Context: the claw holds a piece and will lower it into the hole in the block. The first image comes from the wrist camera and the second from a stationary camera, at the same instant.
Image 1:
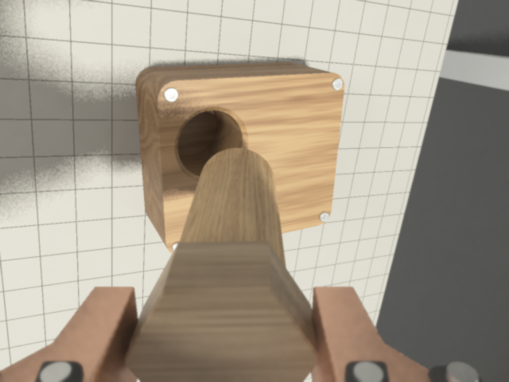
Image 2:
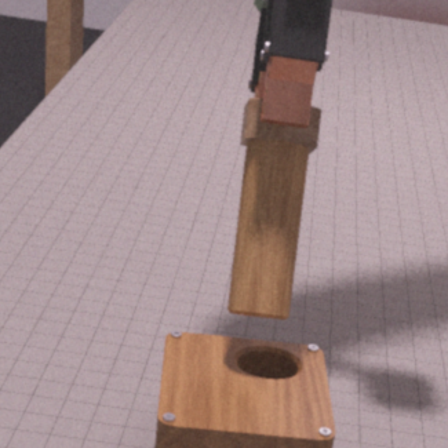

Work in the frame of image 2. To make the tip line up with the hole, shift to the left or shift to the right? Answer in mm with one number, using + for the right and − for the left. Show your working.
Tip at [257, 316], hole at [268, 362]
Gap along the axis ≈ 25.6 mm
Pushed straight in, it lands at [251, 361]
Its miss has a component of 16.7 px to the left
Scale that way ≈ 1.94 px/mm
Offset = 16.7 / 1.94 = 8.6 mm
=> 8.6

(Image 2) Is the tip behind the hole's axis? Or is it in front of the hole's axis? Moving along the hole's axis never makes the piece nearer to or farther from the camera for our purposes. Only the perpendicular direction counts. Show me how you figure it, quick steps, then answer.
Image 2: tip at [257, 316], hole at [268, 362]
Image 1: tip at [237, 182], hole at [212, 145]
Let g be the gap along the axis, d the offset away from image 2's camera, and s the offset to the right in image 2
s ≈ -8.6 mm
In image 2 it looks 21.7 mm out along the axis: 0.88 g + 0.47 d = 21.7
In image 1 it looks 17.5 mm out along the axis: 0.46 g - 0.72 d - 0.52 s = 17.5
Solving: g = 25.6 mm, d = -1.7 mm
=> in front

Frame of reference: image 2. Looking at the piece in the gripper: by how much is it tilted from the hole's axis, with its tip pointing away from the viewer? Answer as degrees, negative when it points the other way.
-26
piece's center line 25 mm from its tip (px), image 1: [235, 207]
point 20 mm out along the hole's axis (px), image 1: [230, 159]
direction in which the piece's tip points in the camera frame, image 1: [0.00, -0.38, 0.93]
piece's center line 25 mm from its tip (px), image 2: [263, 266]
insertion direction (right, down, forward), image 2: [-0.13, 0.82, 0.55]
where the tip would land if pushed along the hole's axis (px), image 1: [215, 163]
